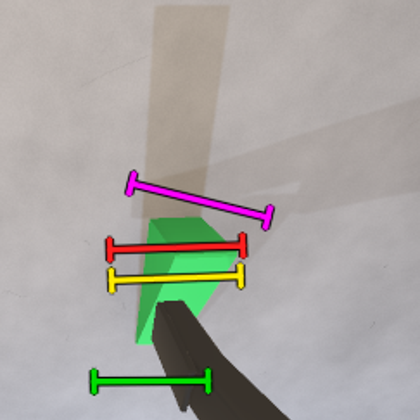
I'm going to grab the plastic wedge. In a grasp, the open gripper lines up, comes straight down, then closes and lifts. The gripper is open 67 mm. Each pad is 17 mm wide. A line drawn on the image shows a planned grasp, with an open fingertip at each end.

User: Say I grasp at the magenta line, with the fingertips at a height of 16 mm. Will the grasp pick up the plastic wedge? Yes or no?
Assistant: No
